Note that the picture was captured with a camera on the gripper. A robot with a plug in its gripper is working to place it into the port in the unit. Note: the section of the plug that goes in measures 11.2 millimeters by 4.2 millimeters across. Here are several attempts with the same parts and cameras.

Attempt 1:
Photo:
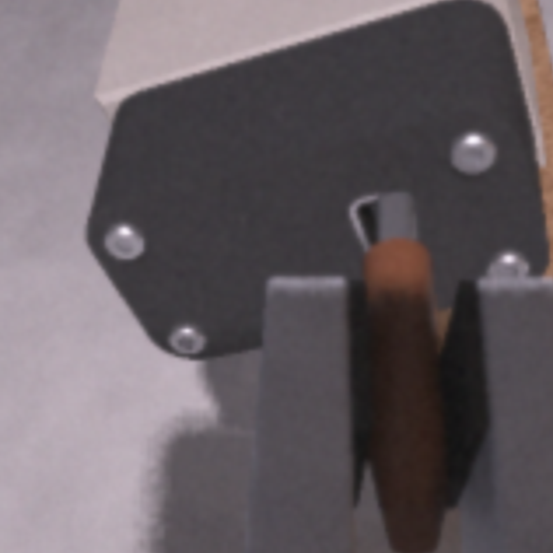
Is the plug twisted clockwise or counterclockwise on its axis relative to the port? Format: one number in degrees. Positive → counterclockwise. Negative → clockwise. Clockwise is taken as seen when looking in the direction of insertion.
-11

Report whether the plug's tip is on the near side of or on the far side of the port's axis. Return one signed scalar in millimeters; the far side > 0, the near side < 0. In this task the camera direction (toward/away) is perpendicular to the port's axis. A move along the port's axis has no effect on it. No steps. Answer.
-9

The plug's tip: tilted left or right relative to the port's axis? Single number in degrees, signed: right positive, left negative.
-2

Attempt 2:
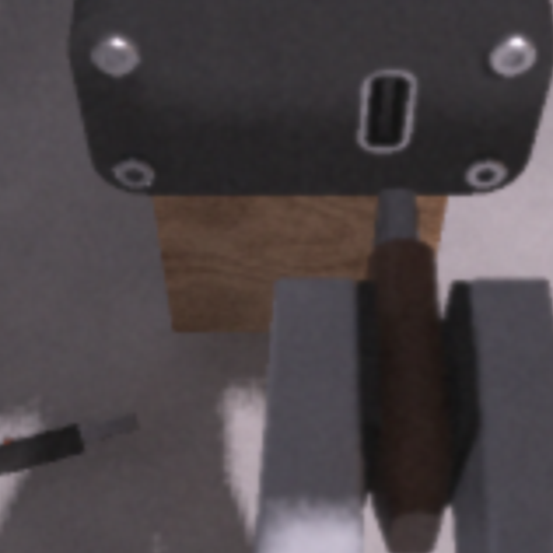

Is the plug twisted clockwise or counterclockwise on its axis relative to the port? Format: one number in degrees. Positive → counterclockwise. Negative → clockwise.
0

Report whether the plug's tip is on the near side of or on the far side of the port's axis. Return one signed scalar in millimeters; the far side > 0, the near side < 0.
0

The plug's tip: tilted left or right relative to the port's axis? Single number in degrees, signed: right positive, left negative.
0

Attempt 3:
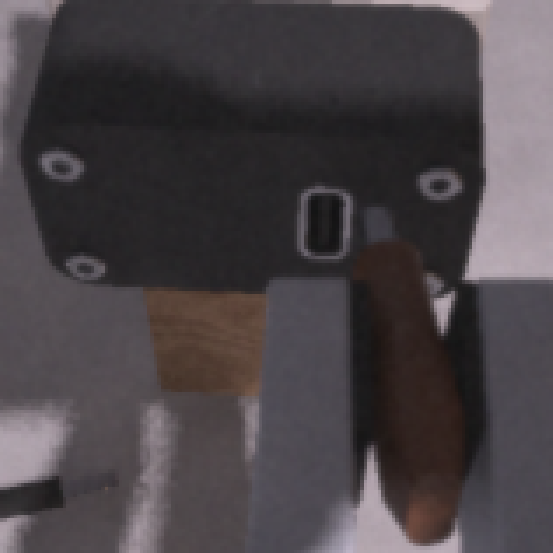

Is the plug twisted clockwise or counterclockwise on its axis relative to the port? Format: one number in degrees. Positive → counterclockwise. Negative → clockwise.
0

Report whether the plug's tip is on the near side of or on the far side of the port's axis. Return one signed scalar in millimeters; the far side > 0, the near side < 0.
-7

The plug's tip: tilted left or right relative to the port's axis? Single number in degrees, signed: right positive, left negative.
-9

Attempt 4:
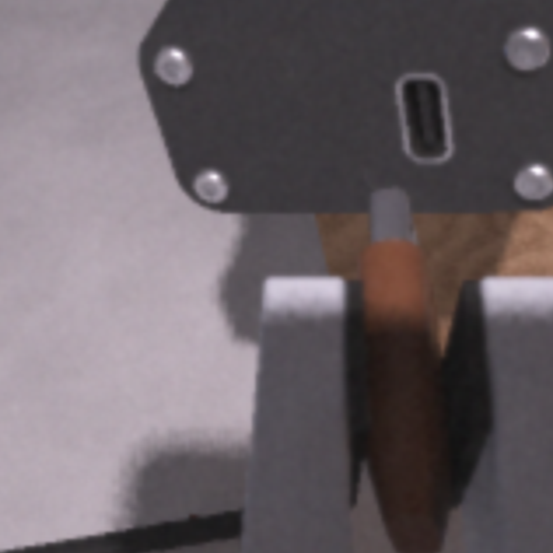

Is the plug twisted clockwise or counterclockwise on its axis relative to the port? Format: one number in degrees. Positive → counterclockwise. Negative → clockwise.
1

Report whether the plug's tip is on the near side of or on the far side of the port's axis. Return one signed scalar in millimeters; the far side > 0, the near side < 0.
-2

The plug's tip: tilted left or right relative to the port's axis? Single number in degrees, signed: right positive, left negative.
-15

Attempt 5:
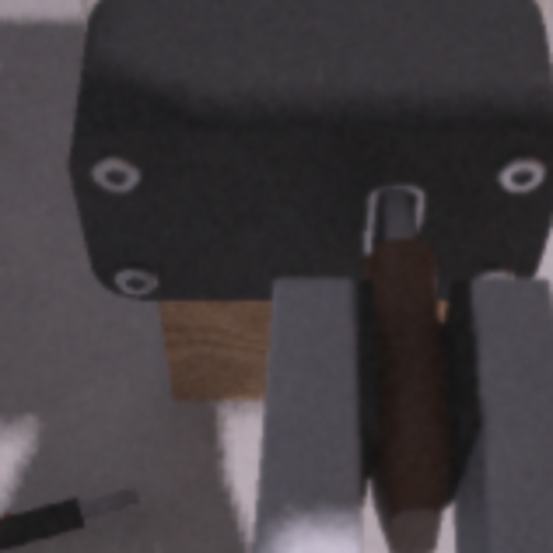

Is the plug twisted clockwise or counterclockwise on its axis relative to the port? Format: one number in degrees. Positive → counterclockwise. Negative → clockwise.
2

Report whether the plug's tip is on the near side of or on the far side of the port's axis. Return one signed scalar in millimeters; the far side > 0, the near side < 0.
-4

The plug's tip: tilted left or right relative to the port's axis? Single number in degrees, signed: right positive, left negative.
0

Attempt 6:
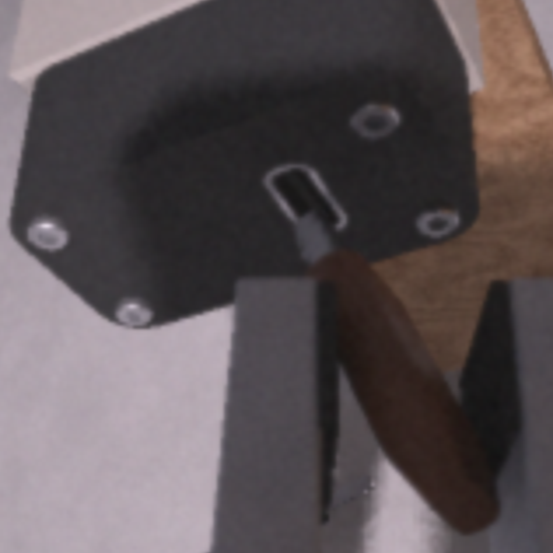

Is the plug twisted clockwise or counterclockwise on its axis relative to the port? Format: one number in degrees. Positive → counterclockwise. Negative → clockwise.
3

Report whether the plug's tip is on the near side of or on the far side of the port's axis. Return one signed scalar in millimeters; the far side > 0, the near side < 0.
-4

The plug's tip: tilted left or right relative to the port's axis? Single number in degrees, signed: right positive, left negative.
-20

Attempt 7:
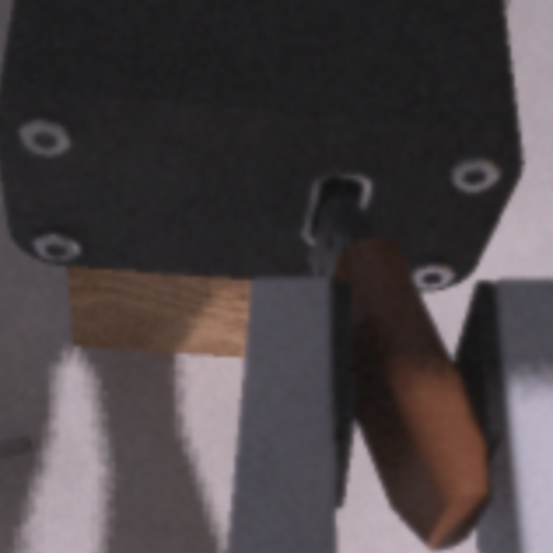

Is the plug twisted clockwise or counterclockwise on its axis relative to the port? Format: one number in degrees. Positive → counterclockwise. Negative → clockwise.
-3

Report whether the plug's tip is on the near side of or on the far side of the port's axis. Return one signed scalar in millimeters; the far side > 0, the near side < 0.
2

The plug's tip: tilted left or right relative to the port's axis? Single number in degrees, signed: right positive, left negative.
-17

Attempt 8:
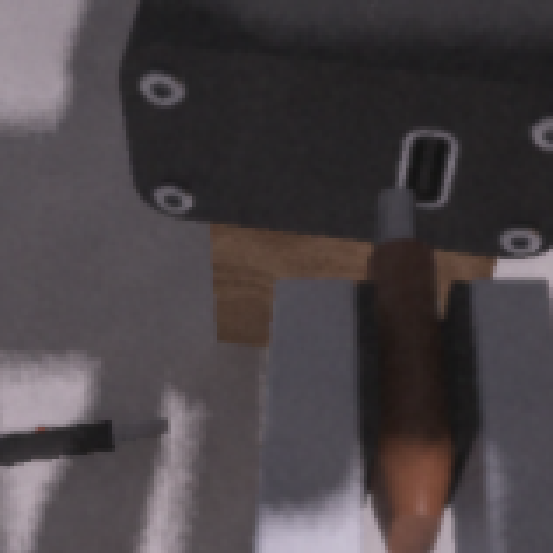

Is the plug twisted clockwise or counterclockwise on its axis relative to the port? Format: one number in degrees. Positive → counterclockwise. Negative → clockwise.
1

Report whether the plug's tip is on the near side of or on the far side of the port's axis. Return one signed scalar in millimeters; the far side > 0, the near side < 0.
-4

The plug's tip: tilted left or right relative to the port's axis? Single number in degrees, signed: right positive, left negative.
-8
